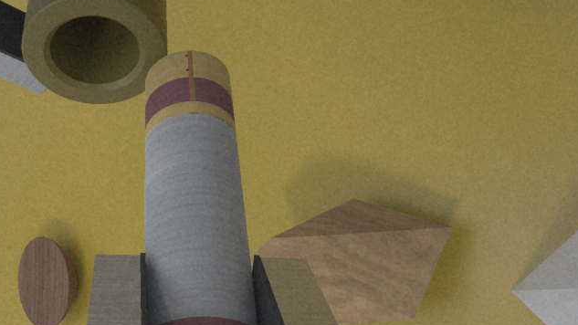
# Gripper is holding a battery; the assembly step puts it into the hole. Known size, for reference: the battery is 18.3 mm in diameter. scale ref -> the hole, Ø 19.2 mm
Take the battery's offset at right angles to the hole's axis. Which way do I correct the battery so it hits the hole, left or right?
left

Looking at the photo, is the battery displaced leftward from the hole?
No

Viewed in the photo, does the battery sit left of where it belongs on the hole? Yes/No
No

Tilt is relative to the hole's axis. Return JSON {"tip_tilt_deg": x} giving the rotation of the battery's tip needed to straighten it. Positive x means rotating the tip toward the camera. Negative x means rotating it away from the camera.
{"tip_tilt_deg": 3}

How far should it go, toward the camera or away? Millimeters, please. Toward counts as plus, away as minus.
+5.4 mm

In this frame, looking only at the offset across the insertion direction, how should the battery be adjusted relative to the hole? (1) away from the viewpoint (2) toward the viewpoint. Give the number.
2

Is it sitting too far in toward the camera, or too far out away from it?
Too far out away from it
